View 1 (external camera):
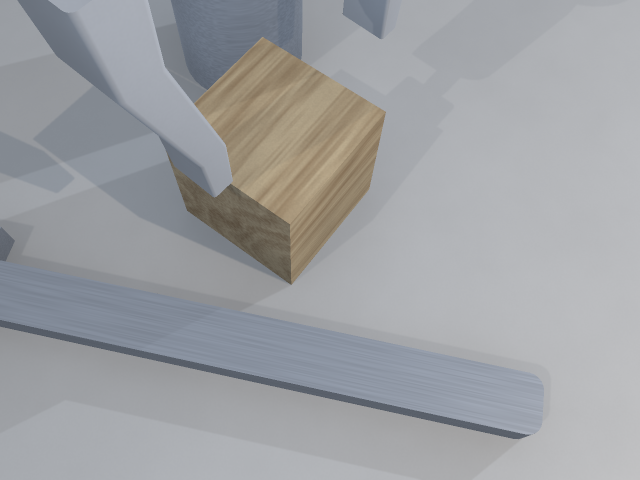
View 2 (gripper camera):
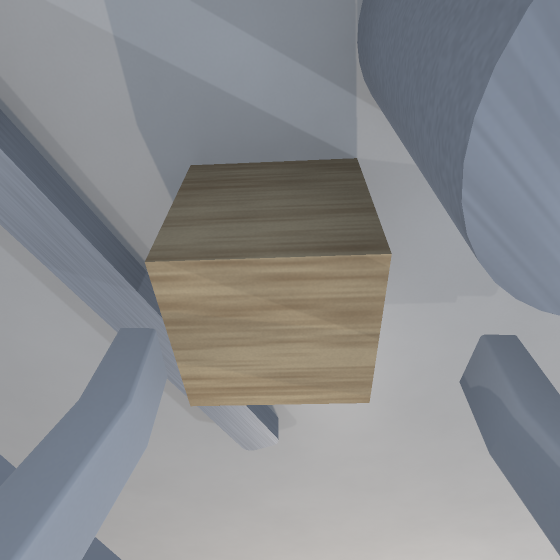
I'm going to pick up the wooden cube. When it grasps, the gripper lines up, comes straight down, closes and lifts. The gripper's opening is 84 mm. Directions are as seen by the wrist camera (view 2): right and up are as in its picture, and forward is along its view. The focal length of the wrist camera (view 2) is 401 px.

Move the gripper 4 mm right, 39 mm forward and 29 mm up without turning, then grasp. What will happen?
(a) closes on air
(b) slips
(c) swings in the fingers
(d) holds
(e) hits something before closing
e

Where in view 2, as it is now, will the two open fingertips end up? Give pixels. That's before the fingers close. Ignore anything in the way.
(204, 257) and (430, 261)

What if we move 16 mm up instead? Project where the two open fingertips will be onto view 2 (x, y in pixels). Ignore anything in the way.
(162, 297) and (469, 303)

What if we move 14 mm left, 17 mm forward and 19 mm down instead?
(134, 405) and (400, 410)

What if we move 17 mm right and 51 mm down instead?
(224, 542) and (531, 548)

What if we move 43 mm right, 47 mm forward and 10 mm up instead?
(307, 306) and (522, 310)

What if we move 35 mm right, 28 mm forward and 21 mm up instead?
(288, 279) and (532, 284)
